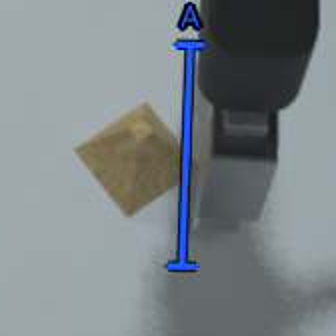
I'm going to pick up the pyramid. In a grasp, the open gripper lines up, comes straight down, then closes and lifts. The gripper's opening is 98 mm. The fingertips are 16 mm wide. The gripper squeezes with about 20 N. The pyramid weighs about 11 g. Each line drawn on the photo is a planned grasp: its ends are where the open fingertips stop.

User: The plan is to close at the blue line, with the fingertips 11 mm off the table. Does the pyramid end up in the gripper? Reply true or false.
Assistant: false
